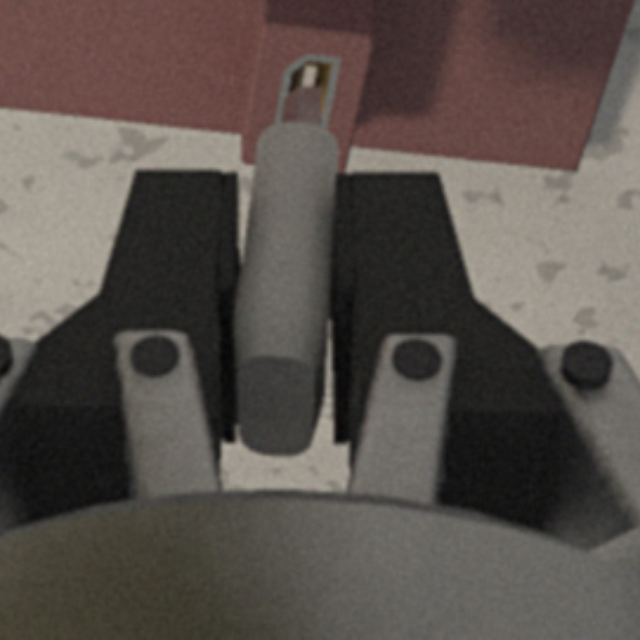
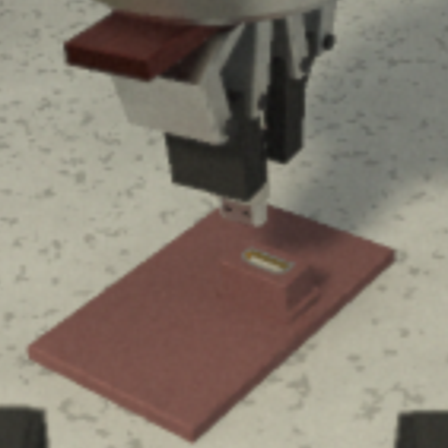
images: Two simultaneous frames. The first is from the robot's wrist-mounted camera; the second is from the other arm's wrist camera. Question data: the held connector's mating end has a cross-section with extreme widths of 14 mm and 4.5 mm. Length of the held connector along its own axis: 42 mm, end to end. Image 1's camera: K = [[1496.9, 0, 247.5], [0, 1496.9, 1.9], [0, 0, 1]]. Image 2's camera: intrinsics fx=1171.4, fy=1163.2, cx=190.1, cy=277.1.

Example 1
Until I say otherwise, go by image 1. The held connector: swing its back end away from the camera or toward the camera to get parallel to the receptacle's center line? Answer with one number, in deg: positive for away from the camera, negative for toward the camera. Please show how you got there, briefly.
If it were straight, the held connector would be seen about 40° from end-on
It's seen about 40° from end-on
Its back end leans 40 - 40 = 0°
So: 0
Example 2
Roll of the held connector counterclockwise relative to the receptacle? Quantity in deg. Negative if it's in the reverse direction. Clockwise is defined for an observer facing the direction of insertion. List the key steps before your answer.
Across its tip, its midline runs from (283, 129) to (321, 131)
Matched to the receptacle, that would run from (283, 128) to (320, 133)
So it's rolled about 8° counterclockwise
So: 8
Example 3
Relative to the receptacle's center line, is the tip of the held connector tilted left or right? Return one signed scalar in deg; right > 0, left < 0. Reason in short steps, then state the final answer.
Tip at (302, 130)
30 mm back along its center line: (284, 315)
If it were straight, that would be at (303, 319)
The difference has a component of 18.7 px left
At about 9.64 px/mm, that's 18.7 / 9.64 = 1.9 mm
Its back end leans asin(1.9 / 30) = 4° that way, so its tip points right
So: 4
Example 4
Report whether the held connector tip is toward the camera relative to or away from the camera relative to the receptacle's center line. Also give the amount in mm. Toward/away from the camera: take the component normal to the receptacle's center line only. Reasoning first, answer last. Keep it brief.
Image 1: tip at (302, 130), receptacle at (305, 104)
Image 2: tip at (242, 219), receptacle at (265, 261)
Let g be the gap along the axis, d the offset away from image 1's camera, and s the offset to the right in image 1
s ≈ -0.4 mm
In image 1 it looks 3.2 mm out along the axis: 0.64 g + 0.77 d = 3.2
In image 2 it looks 12.6 mm out along the axis: 0.82 g - 0.28 d + 0.5 s = 12.6
Solving: g = 13.3 mm, d = -6.9 mm
So: 6.9 mm toward
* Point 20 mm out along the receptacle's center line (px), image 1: (306, 211)
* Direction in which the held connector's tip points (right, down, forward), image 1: [0.09, -0.57, 0.82]
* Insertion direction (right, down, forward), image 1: [0.03, -0.58, 0.81]
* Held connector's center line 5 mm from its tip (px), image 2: (241, 205)
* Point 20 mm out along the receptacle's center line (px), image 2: (263, 203)
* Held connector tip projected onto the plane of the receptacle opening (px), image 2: (244, 256)
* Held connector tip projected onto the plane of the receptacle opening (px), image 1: (301, 62)
